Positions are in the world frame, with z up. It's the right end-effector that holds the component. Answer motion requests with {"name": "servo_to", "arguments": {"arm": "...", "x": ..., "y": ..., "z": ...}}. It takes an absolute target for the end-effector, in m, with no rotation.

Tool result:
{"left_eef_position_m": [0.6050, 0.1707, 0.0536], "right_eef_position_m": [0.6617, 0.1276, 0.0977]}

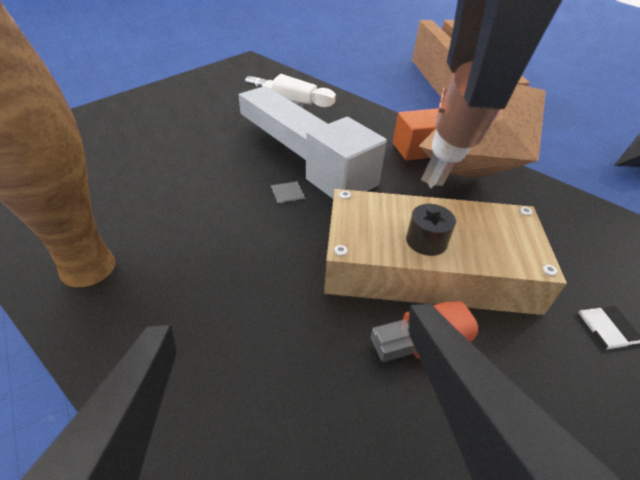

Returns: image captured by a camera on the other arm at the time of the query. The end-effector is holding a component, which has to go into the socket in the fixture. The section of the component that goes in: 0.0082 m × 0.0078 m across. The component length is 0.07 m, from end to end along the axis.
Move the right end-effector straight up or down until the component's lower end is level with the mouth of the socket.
{"name": "servo_to", "arguments": {"arm": "right", "x": 0.6617, "y": 0.1276, "z": 0.0760}}
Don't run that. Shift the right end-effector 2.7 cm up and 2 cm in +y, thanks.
{"name": "servo_to", "arguments": {"arm": "right", "x": 0.6617, "y": 0.1476, "z": 0.1247}}
